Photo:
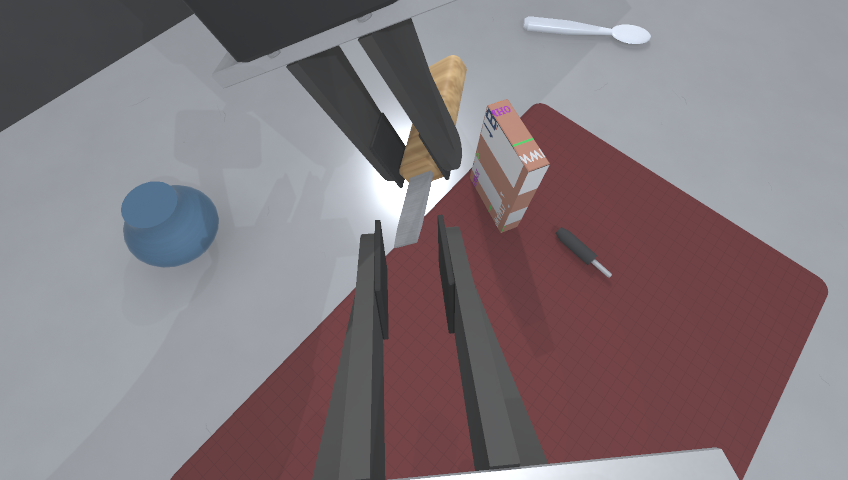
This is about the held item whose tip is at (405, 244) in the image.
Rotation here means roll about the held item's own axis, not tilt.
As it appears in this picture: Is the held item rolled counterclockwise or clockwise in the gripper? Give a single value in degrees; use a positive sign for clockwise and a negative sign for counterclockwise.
-10.7
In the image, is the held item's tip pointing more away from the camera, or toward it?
Toward
